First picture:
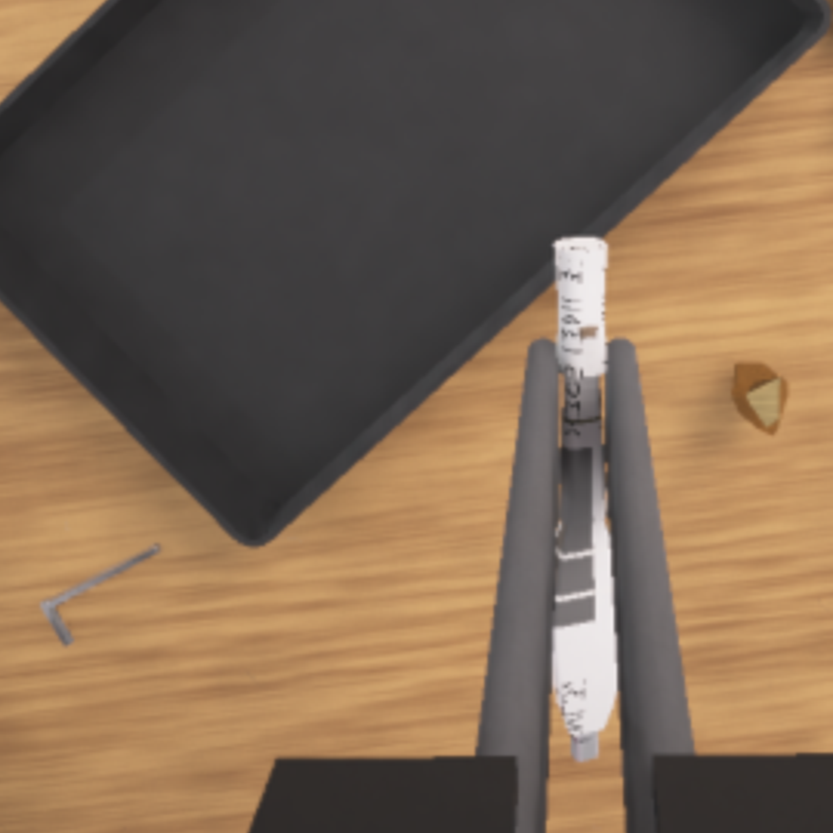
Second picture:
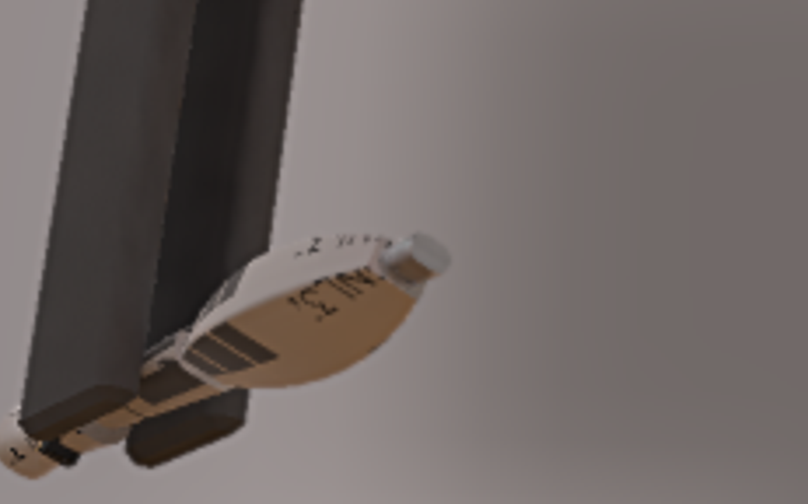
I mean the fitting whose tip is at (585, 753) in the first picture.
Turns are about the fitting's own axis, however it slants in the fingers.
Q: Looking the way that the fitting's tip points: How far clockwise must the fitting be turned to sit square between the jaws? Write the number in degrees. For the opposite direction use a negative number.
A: +17

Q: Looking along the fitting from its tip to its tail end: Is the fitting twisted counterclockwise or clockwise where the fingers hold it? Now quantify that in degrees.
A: clockwise, 17°

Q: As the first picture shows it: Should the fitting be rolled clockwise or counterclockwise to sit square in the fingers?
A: clockwise
